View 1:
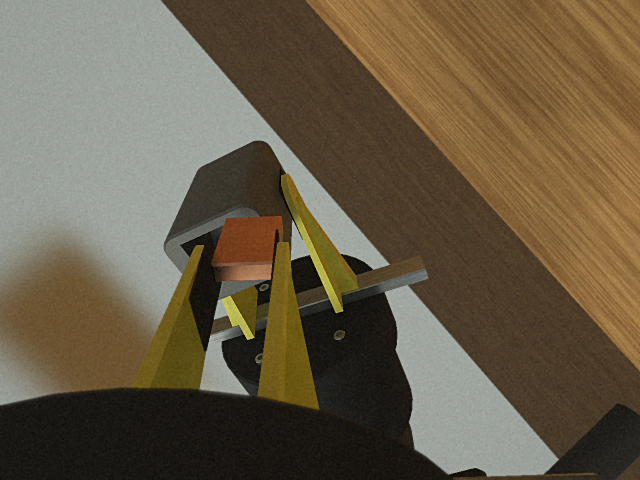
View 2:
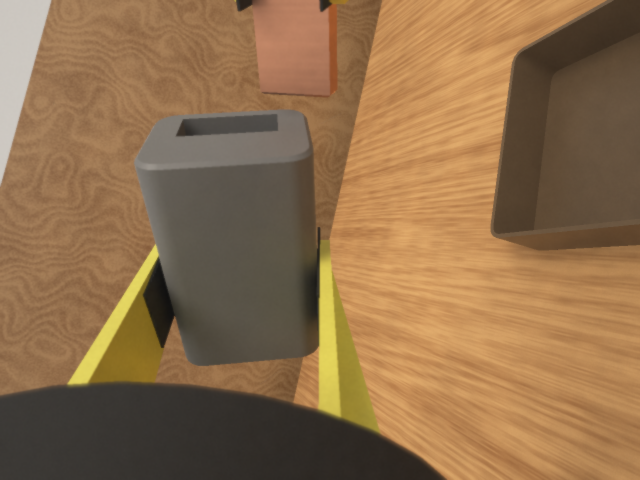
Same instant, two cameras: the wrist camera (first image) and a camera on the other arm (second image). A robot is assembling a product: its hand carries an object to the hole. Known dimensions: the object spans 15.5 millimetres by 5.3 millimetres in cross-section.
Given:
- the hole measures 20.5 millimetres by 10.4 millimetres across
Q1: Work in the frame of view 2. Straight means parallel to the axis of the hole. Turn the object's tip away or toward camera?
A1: away
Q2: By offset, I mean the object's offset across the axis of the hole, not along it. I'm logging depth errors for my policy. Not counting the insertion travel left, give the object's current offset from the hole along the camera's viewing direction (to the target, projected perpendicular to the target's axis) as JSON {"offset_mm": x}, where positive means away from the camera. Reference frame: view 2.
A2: {"offset_mm": 3}
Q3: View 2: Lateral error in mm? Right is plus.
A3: 15 mm
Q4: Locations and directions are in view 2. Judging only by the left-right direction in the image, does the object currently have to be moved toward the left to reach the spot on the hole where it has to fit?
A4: Yes
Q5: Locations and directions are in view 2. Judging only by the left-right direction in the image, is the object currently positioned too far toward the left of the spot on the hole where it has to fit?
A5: No
